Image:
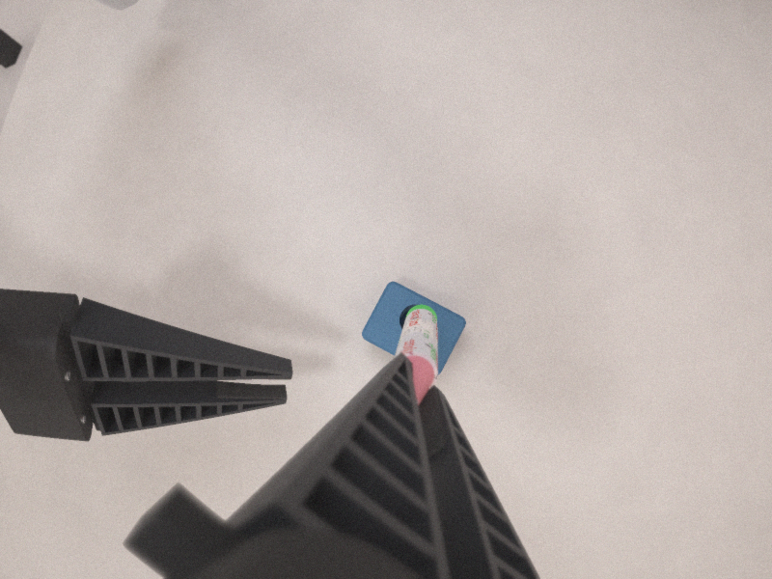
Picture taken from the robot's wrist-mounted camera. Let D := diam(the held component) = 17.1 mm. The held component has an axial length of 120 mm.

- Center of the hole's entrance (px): [415, 320]
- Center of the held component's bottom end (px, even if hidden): [421, 319]
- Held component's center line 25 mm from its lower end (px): [420, 331]
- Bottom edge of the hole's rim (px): [415, 336]
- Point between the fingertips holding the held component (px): [414, 381]
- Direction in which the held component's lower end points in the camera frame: [0.10, -0.18, 0.98]

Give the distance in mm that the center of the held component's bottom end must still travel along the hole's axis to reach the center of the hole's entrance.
Hard to tell when looking along the axis: about 11 to 38 mm. A look from the side would help.
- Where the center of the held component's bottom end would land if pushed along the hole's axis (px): [421, 321]
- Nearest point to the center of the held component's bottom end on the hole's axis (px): [415, 318]

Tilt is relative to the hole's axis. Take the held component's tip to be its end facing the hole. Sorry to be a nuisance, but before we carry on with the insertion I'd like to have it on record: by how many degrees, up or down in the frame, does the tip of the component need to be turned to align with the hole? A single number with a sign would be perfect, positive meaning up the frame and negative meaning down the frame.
-16.5°

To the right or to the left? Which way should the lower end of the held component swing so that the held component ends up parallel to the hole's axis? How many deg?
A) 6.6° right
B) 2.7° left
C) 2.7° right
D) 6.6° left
B

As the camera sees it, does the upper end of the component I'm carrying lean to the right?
No
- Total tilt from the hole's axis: 16.7°
